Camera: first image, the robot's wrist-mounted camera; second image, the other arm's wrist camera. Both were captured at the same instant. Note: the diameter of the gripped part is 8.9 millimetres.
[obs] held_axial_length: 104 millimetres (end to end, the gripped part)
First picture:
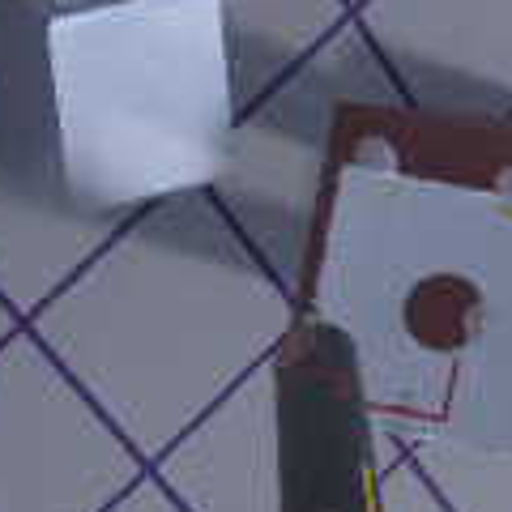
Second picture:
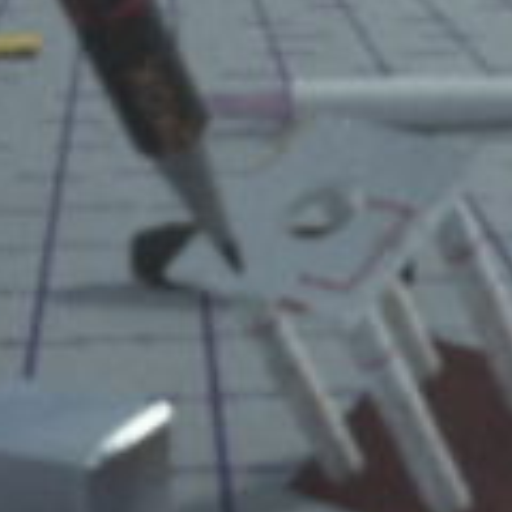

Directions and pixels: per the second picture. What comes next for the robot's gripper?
Swing the gripped part's back end 2° left, pivoting on its leading end. Shift the gripped part 11.8 mm right and 9.5 mm away from the camera. Then push it straight in.
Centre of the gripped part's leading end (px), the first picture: (311, 310)
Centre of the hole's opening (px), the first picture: (444, 314)
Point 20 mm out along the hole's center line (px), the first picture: (453, 362)
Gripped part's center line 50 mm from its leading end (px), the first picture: (326, 458)
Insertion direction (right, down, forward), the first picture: [0.00, -0.31, 0.95]
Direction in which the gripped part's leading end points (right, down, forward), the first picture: [-0.03, -0.33, 0.94]
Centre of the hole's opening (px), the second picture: (321, 208)
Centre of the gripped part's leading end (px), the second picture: (239, 272)
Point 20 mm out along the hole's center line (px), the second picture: (256, 76)
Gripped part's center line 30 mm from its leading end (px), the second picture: (134, 57)
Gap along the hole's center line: 4.3 mm
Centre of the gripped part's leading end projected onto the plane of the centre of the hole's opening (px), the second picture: (254, 298)
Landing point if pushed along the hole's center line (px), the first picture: (311, 300)
